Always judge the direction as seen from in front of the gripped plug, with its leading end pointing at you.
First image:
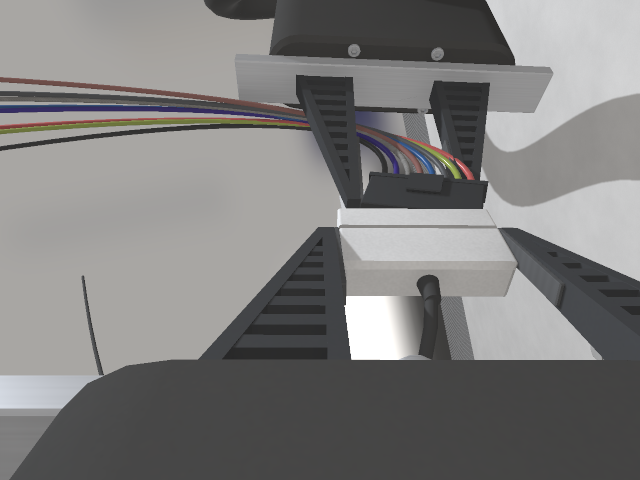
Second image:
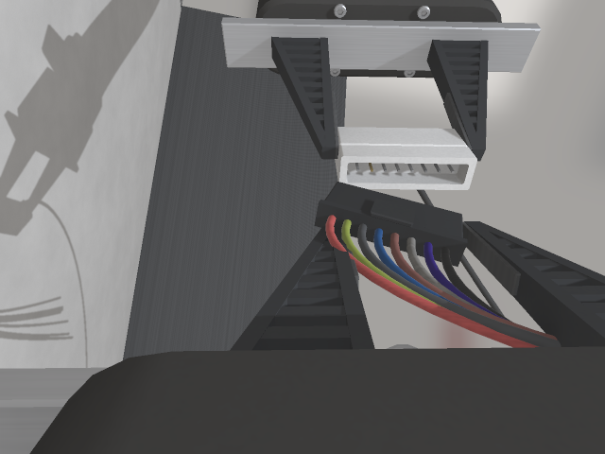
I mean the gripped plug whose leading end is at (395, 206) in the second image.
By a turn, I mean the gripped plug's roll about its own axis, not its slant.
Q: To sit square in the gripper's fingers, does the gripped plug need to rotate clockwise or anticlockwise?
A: Clockwise

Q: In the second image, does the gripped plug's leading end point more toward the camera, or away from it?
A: Away

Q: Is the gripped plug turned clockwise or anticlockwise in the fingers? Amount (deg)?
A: 9 degrees anticlockwise
